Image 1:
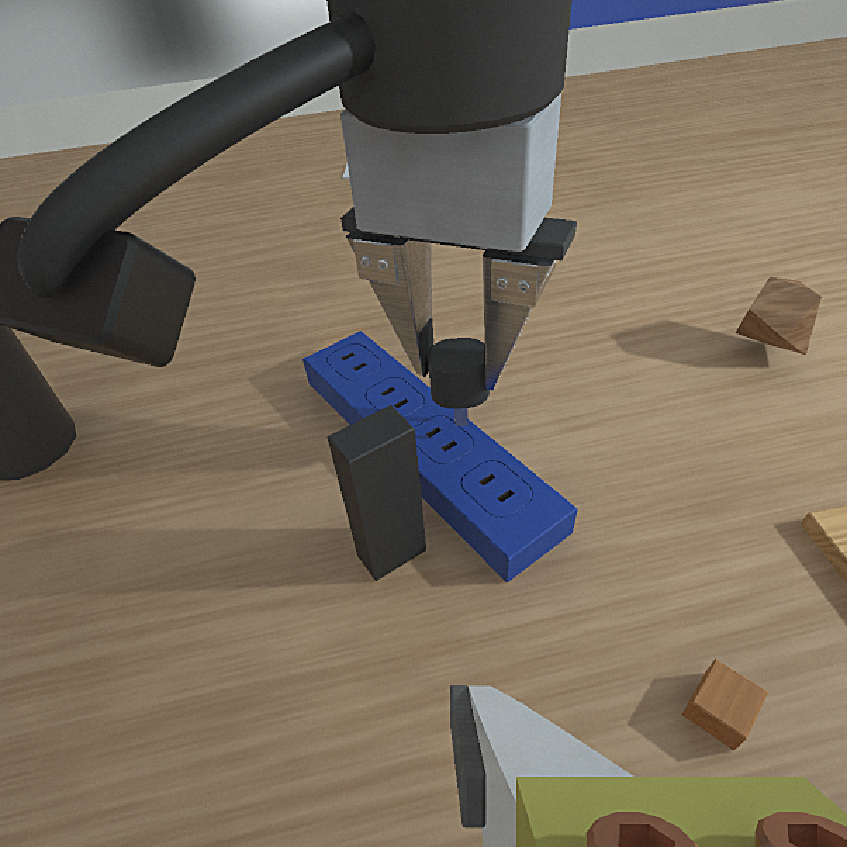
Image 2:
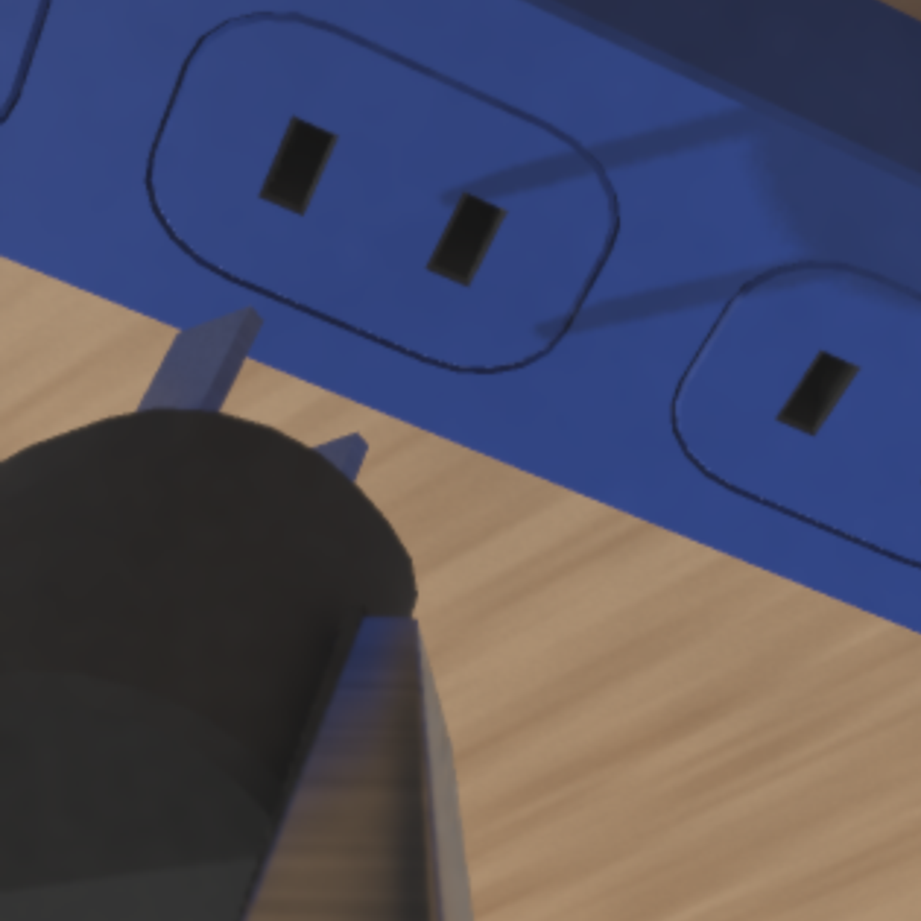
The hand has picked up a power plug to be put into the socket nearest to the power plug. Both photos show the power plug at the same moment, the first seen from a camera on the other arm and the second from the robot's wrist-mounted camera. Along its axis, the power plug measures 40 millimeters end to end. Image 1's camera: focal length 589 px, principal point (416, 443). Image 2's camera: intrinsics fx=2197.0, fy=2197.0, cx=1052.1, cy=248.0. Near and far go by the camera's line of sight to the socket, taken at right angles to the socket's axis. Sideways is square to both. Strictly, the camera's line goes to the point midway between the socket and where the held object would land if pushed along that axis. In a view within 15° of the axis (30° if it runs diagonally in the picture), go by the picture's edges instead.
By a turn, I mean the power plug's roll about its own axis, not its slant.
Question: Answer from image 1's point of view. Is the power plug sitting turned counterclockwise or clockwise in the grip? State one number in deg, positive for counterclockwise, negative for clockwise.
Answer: 24
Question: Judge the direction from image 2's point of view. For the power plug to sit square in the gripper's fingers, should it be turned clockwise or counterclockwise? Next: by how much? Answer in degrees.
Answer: 24 deg clockwise
